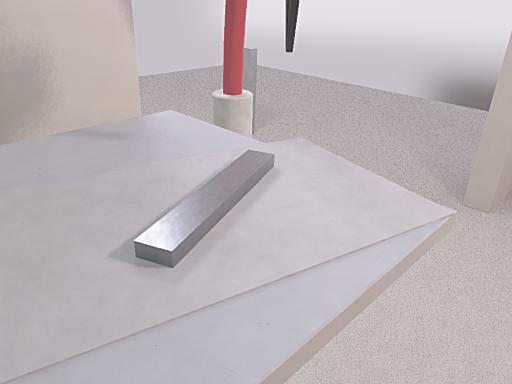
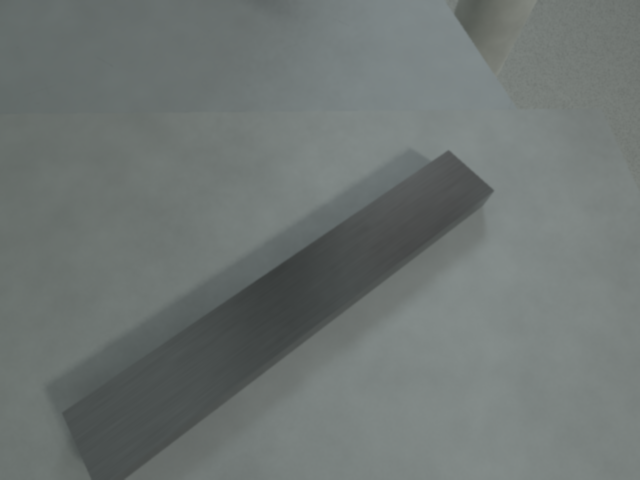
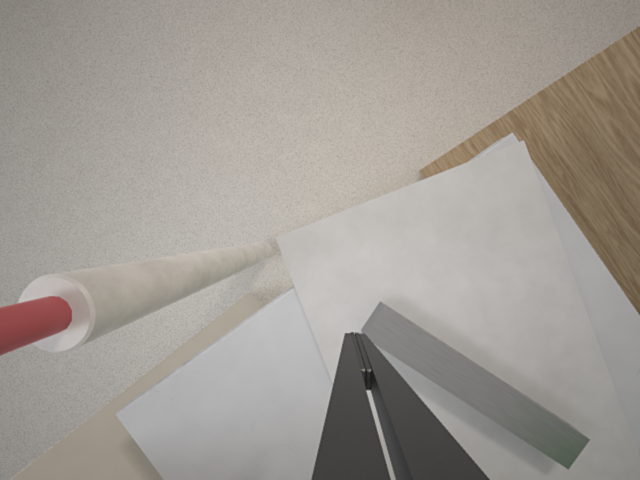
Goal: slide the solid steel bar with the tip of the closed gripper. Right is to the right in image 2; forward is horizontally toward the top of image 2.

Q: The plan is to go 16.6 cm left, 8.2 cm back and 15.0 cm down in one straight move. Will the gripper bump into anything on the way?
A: Yes.
